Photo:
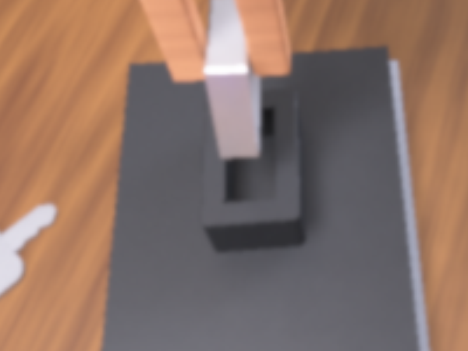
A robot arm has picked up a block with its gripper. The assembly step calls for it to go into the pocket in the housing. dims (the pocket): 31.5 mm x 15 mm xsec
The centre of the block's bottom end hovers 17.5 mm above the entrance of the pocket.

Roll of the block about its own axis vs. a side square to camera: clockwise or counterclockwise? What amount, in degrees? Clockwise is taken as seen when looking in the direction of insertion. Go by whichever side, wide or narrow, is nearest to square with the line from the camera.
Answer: 8° clockwise
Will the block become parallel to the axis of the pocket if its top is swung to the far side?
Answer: no
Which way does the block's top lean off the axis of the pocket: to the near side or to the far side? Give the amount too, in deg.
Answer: 7° to the far side
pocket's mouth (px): (250, 153)
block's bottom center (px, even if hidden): (241, 120)
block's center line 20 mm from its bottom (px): (234, 72)
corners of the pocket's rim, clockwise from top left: (226, 110), (274, 106), (276, 199), (223, 203)
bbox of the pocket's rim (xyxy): [223, 106, 276, 203]
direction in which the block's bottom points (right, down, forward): [-0.04, 0.64, 0.77]
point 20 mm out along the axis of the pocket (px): (239, 118)
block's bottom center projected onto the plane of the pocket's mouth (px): (250, 150)
